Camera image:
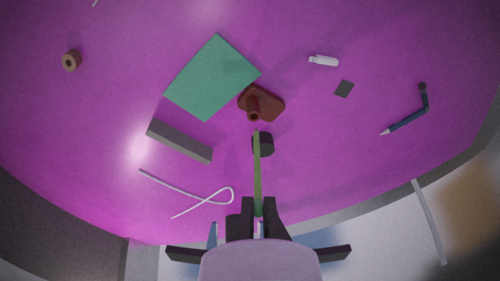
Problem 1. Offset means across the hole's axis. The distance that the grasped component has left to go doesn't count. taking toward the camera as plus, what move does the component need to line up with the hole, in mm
+16 mm
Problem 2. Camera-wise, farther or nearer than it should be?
Farther
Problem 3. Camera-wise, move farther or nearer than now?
Nearer
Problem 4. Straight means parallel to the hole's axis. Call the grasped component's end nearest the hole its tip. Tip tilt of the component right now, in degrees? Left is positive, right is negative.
-2°
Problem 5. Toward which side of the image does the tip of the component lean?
Right
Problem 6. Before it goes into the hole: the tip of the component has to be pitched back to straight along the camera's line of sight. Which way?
Toward the lens
